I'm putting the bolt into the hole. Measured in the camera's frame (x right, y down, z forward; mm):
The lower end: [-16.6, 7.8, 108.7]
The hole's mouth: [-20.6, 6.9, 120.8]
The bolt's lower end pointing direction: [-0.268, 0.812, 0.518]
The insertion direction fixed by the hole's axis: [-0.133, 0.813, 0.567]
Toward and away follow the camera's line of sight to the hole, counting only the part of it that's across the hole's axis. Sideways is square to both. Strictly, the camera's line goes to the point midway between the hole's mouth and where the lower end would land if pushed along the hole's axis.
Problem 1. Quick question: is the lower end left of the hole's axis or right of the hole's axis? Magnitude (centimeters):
0.21 cm right

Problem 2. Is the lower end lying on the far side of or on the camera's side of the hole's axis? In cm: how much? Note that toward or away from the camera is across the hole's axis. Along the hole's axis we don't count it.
1.06 cm to the camera's side

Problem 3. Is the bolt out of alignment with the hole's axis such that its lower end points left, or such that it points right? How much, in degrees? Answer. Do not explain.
8° left

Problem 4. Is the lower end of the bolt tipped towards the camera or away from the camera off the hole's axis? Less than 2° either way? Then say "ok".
ok
